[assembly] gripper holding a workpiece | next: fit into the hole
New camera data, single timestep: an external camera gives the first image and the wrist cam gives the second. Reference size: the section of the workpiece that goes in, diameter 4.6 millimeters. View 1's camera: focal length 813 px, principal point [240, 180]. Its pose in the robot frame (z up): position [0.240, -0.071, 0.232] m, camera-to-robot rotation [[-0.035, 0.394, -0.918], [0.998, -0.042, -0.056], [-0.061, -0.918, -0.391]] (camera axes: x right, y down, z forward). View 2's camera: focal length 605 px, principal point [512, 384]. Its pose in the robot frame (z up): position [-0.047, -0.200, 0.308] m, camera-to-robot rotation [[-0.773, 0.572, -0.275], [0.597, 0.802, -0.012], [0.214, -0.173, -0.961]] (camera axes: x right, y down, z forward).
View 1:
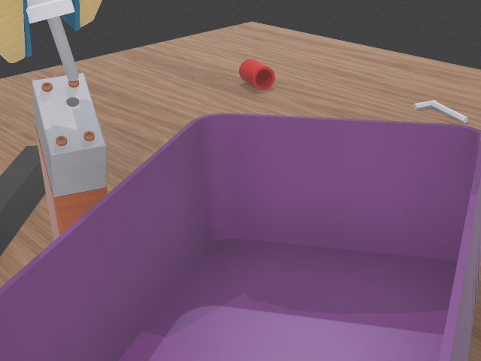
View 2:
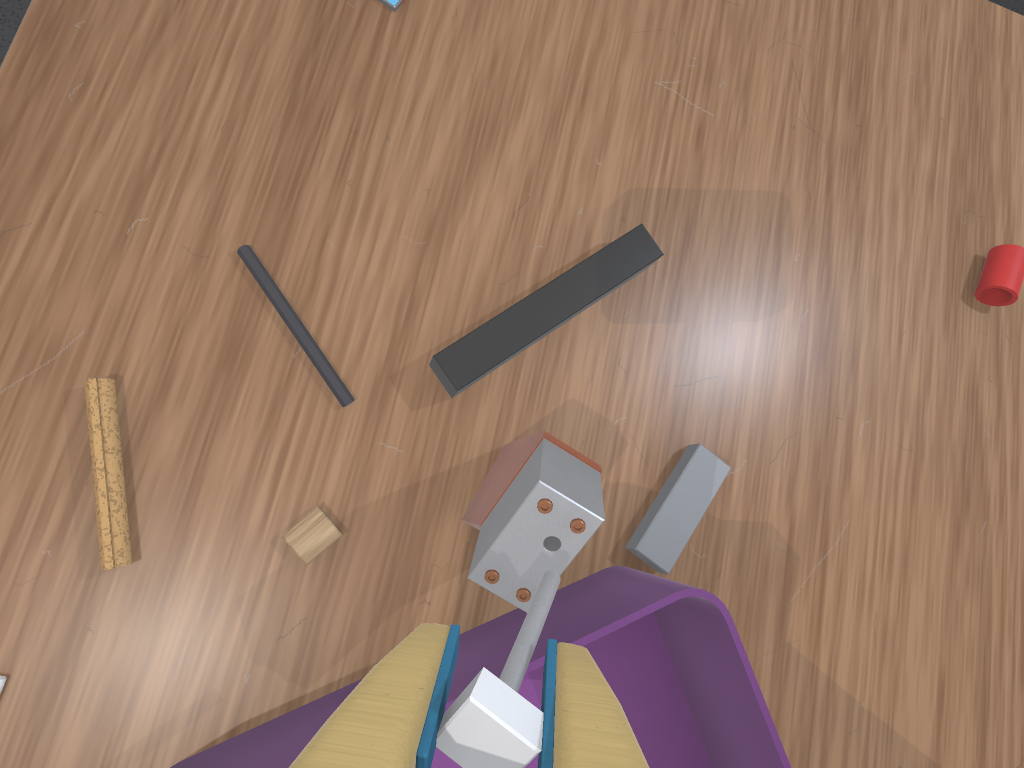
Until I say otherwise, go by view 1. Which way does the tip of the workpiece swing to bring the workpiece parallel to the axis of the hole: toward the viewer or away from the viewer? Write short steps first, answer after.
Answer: If it were straight, the workpiece would be seen about 42° from end-on
It's seen about 36° from end-on
Its back end leans 42 - 36 = 6° toward the viewer, so its tip points away from the viewer
=> Toward

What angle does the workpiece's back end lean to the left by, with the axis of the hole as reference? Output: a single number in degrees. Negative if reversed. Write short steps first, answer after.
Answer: Tip at [73, 76]
30 mm back along its center line: [57, 29]
If it were straight, that would be at [70, 21]
The difference has a component of 13.8 px to the left
At about 2.79 px/mm, that's 13.8 / 2.79 = 4.9 mm
Its back end leans asin(4.9 / 30) = 9° that way, so its tip points to the right
=> 9
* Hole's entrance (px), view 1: [72, 101]
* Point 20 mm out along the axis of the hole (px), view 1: [71, 68]
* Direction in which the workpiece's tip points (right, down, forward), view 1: [0.01, 0.45, 0.89]
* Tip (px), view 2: [552, 578]
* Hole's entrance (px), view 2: [552, 544]
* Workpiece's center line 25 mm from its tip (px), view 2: [526, 641]
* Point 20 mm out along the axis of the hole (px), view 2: [549, 588]
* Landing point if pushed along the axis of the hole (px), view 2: [553, 545]
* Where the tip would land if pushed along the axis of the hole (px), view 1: [74, 101]
